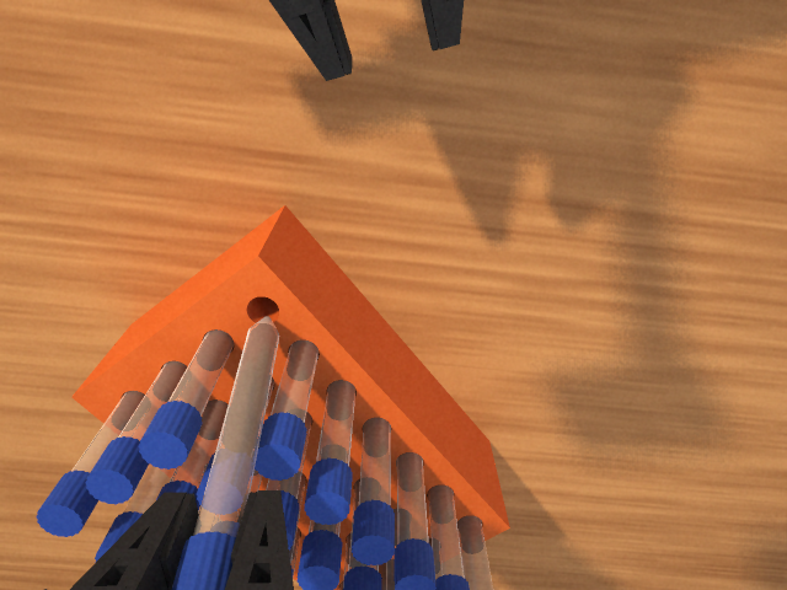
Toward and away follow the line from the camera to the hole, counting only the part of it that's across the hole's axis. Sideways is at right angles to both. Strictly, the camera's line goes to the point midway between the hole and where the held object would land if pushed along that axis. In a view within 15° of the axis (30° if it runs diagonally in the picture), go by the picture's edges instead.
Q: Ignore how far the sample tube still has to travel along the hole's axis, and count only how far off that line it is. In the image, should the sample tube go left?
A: Yes
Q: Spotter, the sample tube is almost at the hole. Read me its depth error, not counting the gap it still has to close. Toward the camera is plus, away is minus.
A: -1.2 mm
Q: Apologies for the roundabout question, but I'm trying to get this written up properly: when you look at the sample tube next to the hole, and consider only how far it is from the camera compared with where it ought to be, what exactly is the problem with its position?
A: It's too far from the camera
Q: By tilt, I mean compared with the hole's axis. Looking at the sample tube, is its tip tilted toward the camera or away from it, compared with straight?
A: toward
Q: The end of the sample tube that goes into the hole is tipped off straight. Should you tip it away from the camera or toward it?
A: away
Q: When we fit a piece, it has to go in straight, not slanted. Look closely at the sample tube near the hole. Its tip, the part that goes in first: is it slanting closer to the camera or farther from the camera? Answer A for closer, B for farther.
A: A
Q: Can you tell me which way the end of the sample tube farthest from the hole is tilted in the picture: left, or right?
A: Right
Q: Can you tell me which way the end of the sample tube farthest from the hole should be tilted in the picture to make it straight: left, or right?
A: Left
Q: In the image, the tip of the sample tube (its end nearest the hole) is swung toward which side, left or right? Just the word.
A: left
